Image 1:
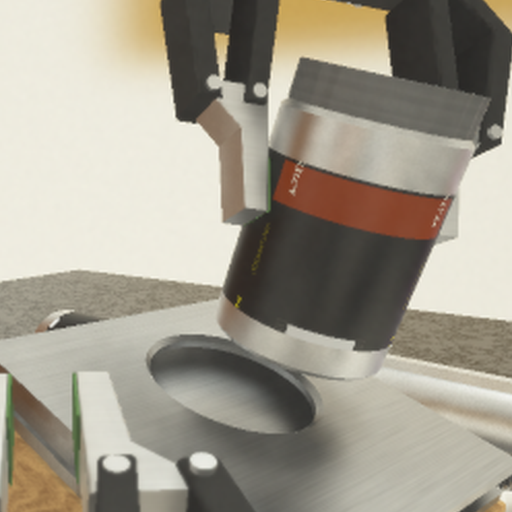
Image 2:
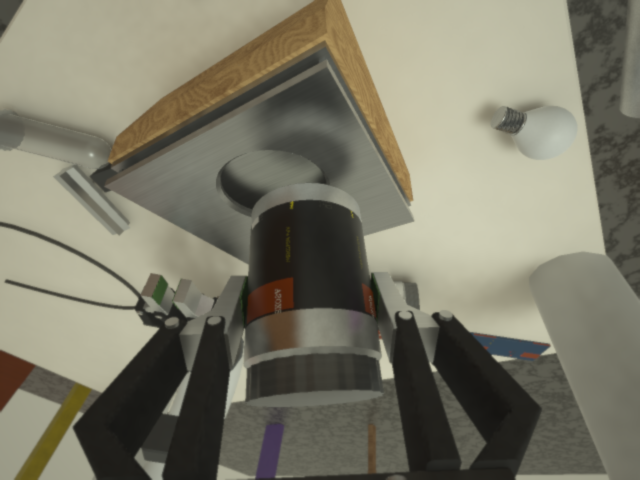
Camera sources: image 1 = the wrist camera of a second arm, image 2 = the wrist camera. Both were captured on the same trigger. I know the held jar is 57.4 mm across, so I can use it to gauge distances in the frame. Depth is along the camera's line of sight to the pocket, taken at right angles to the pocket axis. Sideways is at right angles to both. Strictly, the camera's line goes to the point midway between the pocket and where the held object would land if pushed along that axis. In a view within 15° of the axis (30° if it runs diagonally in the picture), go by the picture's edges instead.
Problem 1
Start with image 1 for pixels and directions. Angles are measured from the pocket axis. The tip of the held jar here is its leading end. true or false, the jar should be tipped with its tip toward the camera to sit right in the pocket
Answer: false
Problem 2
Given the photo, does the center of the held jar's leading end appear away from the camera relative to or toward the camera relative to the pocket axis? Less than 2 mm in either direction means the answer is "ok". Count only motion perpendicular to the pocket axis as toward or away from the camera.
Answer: Away
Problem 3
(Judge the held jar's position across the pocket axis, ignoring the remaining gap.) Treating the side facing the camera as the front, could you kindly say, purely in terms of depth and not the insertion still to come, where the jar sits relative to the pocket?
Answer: Behind it
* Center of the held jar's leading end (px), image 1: x=294, y=340
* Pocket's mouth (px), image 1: x=233, y=378
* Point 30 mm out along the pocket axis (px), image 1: x=258, y=302
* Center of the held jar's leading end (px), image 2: x=306, y=215
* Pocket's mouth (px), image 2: x=274, y=190
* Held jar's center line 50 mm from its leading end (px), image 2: x=310, y=304
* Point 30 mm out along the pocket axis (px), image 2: x=272, y=237
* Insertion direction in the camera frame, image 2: [-0.04, -0.87, 0.49]
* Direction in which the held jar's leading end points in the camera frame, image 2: [-0.06, -0.86, 0.51]
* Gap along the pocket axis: 17.4 mm
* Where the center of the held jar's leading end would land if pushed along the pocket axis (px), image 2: x=305, y=189
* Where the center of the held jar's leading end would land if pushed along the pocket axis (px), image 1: x=278, y=382
